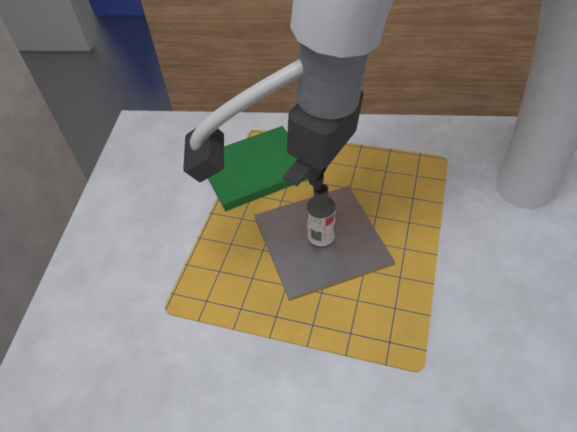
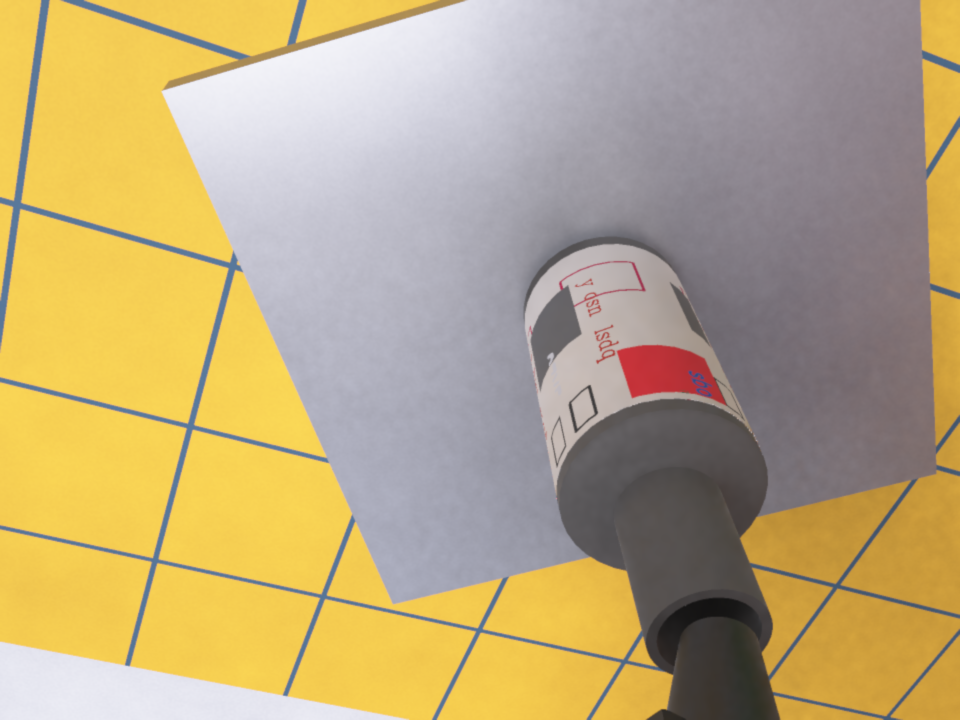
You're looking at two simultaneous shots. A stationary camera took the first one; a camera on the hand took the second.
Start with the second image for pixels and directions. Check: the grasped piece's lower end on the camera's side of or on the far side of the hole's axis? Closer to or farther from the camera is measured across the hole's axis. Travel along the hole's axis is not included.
Camera's side

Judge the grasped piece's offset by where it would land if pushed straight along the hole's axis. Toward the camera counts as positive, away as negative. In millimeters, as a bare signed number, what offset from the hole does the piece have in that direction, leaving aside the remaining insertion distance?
4

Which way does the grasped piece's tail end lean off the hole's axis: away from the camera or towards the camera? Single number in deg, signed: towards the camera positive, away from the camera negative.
5

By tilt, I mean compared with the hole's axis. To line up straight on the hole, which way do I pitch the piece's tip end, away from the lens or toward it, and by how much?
Toward the lens, 5°
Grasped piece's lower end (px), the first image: [317, 186]
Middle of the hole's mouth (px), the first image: [320, 188]
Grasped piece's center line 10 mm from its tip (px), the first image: [317, 182]
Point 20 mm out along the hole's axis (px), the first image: [320, 177]
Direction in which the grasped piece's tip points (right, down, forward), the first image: [0.06, 0.45, 0.89]
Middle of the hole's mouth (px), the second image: [709, 635]
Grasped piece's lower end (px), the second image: [718, 645]
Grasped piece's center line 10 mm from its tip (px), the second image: [721, 703]
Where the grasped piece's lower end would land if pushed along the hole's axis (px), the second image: [709, 616]
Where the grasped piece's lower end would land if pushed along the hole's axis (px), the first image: [317, 189]
